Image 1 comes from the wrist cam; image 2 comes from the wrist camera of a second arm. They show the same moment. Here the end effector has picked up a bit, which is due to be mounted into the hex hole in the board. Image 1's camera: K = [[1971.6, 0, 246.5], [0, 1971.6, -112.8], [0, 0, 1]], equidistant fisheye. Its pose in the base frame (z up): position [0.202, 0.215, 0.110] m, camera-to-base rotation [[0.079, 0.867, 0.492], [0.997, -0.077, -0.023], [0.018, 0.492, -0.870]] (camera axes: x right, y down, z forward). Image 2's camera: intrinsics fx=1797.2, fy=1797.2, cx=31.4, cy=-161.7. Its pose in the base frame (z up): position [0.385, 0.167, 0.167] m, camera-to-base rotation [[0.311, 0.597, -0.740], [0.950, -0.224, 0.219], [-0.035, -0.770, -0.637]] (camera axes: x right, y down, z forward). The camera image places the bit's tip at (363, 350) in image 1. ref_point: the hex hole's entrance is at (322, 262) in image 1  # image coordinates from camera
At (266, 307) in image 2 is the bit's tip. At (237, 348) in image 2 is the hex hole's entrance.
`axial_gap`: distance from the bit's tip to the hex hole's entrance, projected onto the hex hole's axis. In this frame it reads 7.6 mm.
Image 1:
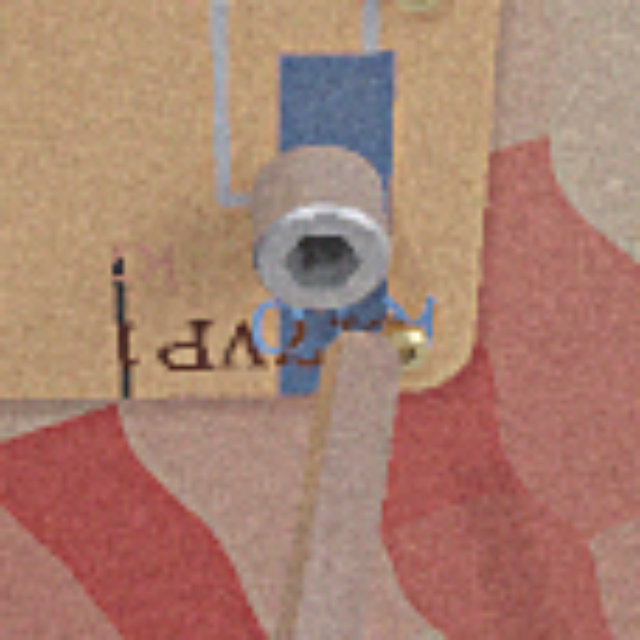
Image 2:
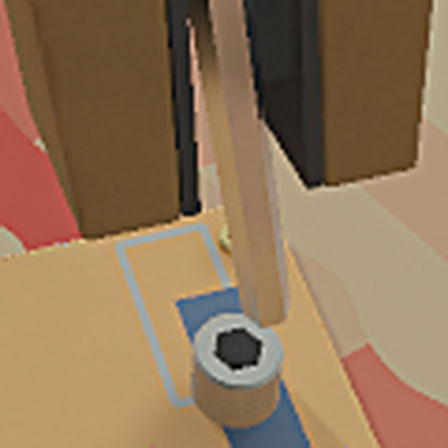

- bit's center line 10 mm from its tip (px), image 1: (344, 477)
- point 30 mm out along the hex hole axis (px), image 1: (347, 610)
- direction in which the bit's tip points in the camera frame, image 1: [0.15, -0.61, 0.77]
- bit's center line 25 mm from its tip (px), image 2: (248, 186)
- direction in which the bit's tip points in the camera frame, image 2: [0.17, 0.63, 0.76]
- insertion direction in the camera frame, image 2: [0.03, 0.77, 0.64]
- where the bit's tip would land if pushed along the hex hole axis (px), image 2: (263, 352)
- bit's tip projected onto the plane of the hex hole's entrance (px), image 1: (356, 274)
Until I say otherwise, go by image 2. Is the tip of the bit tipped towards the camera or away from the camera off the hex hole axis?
away
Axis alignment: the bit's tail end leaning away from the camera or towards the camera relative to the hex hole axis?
towards
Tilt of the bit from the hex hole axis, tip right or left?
right
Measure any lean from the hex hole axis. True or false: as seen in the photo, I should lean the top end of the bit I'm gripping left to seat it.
False
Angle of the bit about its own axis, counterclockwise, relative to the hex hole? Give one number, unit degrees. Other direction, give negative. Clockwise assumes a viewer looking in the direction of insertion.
-0.5
